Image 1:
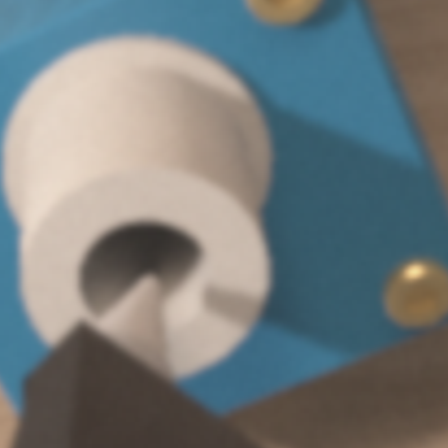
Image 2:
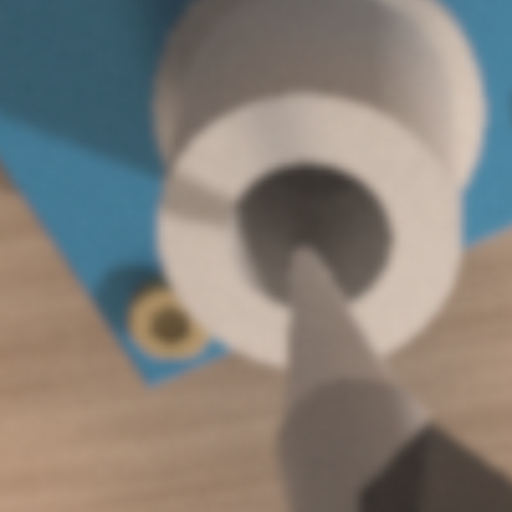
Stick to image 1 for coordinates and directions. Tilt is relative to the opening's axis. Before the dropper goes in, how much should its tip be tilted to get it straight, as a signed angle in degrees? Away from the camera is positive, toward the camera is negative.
-9°

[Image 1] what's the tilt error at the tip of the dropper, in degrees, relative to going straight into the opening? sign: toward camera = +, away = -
-9°

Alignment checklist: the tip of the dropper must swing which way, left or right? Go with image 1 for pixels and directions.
left

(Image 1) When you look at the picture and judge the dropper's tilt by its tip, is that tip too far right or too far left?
The tip is too far right.
